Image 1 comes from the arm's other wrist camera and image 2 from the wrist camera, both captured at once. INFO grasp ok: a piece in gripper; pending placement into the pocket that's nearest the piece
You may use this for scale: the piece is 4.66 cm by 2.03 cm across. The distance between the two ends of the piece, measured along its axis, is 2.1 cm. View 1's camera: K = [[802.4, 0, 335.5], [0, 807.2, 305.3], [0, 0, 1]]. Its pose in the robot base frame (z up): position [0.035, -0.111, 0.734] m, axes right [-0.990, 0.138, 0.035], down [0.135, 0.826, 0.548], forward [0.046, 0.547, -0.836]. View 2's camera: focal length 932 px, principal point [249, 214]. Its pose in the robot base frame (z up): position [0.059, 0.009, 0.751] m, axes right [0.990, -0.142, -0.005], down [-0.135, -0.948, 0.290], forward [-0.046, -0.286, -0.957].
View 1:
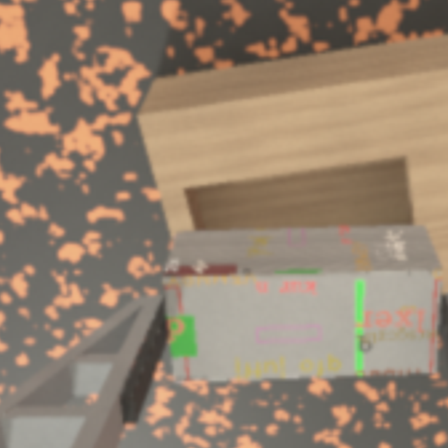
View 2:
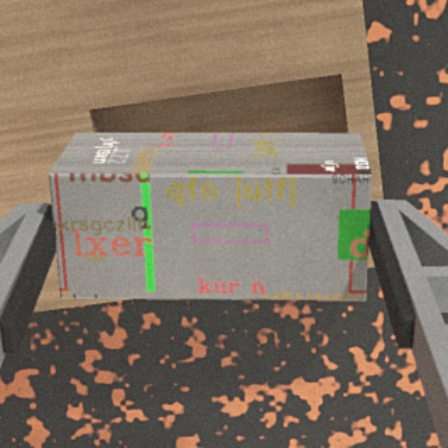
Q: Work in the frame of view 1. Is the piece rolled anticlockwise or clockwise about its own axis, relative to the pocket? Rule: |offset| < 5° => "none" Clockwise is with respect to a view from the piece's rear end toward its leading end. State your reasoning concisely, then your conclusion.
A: Across its leading end, its midline runs from [181, 280] to [421, 272]
Matched to the pocket, that would run from [184, 294] to [421, 257]
So it's rolled about 8° clockwise
Final answer: clockwise

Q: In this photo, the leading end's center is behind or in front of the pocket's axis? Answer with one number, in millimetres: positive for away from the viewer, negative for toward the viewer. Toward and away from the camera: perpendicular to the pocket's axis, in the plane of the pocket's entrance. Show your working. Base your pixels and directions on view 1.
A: View 1: leading end at [302, 276], pocket at [303, 218]
View 2: leading end at [219, 189], pocket at [223, 149]
Let g be the gap along the axis, d the offset away from view 1's camera, and s the offset to the right in view 1
s ≈ -0.1 mm
In view 1 it looks 11.1 mm out along the axis: 0.46 g + 0.89 d = 11.1
In view 2 it looks 6.9 mm out along the axis: 0.22 g - 0.97 d + 0.13 s = 6.9
Solving: g = 26.4 mm, d = -1.1 mm
Final answer: -1.1

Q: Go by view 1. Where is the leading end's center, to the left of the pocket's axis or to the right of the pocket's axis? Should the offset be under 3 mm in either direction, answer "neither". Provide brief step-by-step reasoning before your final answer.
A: Leading end at [302, 276], pocket at [303, 218]
Gap along the axis ≈ 26.3 mm
Pushed straight in, it lands at [302, 214]
Its miss has a component of 0.6 px to the left
Scale that way ≈ 4.51 px/mm
Offset = 0.6 / 4.51 = 0.1 mm
Final answer: neither

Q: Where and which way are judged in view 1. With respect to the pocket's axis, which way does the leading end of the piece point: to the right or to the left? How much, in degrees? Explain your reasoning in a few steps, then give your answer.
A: Leading end at [302, 276]
20 mm back along its center line: [305, 326]
If it were straight, that would be at [302, 336]
The difference has a component of 2.6 px to the right
At about 5.79 px/mm, that's 2.6 / 5.79 = 0.4 mm
Its rear end leans asin(0.4 / 20) = 1° that way, so its leading end points to the left
Final answer: 1° left

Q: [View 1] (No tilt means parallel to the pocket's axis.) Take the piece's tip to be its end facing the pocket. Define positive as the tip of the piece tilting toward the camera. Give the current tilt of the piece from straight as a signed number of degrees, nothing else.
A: -6

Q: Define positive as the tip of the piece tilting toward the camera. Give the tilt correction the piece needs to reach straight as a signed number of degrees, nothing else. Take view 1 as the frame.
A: 6
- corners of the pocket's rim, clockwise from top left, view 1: [183, 188], [408, 155], [416, 247], [206, 277]
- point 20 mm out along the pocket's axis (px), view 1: [303, 264]
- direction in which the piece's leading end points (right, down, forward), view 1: [-0.06, -0.46, 0.88]
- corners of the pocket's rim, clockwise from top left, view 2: [88, 109], [341, 73], [354, 187], [110, 220]
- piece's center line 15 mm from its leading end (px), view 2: [213, 224]
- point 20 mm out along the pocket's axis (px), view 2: [219, 174]
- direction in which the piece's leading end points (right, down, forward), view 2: [0.03, -0.38, 0.92]
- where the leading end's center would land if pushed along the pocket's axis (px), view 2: [224, 154]
